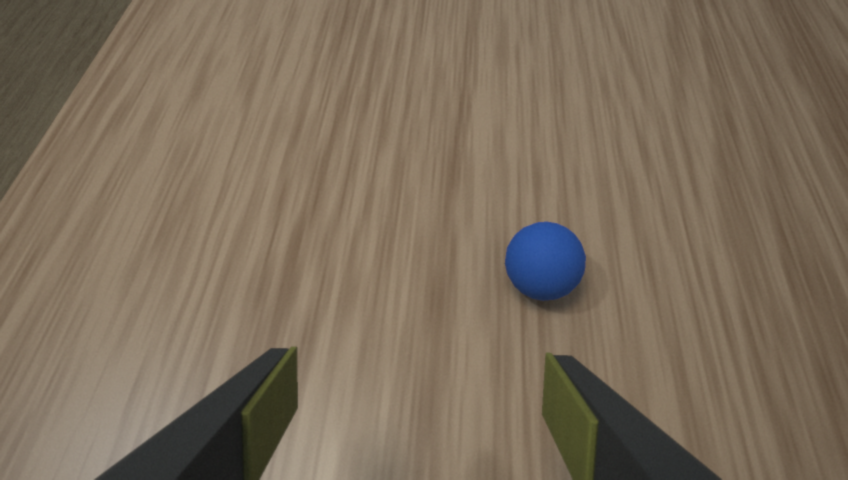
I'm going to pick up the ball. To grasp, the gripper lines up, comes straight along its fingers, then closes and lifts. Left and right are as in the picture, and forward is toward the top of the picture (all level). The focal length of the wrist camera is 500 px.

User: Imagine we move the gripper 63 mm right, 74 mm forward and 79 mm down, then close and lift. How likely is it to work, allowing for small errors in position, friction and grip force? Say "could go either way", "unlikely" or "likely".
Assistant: likely
